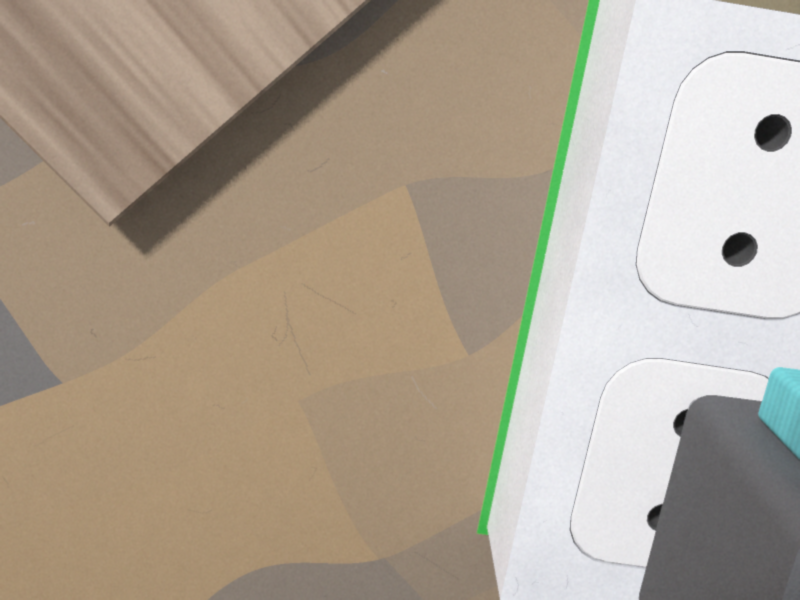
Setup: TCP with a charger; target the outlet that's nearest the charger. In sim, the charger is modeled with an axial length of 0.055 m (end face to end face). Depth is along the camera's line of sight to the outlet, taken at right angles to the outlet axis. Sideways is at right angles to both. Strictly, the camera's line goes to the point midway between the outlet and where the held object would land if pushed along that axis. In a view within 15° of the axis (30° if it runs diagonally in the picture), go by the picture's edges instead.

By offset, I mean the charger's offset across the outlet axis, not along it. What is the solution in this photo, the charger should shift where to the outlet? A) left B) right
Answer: A
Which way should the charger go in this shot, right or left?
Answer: It should go left.
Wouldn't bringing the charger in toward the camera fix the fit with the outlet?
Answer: No
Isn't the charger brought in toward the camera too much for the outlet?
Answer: Yes
